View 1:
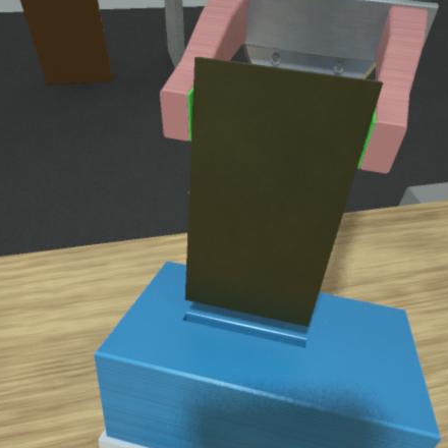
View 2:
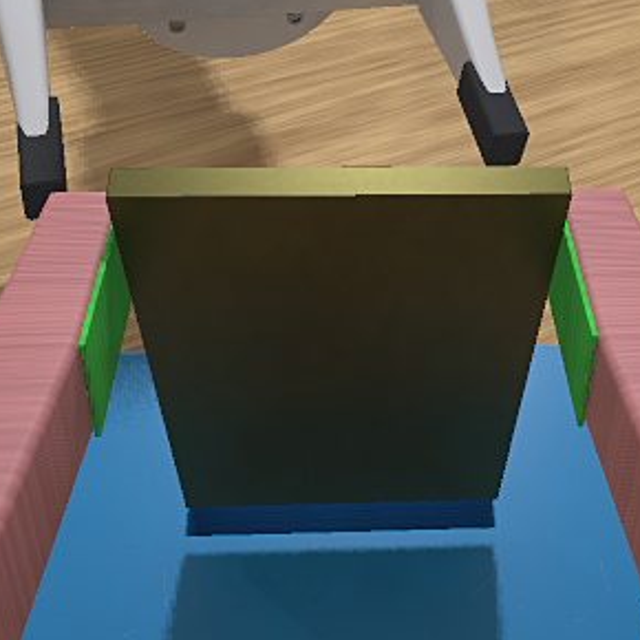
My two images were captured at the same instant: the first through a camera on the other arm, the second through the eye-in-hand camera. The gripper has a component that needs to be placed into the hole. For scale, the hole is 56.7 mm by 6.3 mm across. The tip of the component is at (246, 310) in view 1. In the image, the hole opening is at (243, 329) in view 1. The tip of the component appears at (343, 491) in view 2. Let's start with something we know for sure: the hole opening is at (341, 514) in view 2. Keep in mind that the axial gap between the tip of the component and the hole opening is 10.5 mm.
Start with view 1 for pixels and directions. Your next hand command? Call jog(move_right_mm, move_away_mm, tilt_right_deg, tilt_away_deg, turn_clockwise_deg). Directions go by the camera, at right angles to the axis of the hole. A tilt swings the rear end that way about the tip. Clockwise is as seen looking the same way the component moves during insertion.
jog(0.3, 0.0, 0, 0, 0)
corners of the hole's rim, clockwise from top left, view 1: (186, 312), (306, 338), (305, 347), (182, 319)
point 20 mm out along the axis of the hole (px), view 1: (250, 292)
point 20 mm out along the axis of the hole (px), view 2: (341, 468)
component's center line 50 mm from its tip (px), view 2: (342, 346)
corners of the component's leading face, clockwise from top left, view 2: (188, 483), (495, 475), (497, 499), (186, 508)
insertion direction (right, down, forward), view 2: [-0.05, 0.65, 0.76]
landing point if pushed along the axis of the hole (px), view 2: (343, 514)
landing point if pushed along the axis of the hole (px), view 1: (243, 329)
